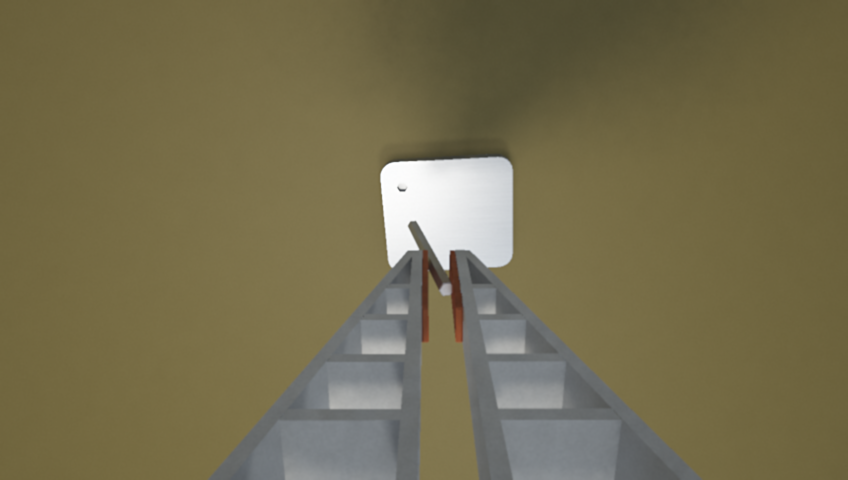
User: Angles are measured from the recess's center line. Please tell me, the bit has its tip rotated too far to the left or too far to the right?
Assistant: Too far to the left.

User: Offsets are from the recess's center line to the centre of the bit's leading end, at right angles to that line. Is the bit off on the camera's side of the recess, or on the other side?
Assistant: the other side

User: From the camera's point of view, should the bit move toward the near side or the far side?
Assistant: Toward the near side.

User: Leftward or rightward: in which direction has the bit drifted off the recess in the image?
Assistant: Rightward

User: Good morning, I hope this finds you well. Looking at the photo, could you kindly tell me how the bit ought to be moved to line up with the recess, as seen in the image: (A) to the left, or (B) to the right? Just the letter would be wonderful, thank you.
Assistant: A

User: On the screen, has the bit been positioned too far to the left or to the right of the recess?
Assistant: It has been positioned too far to the right.
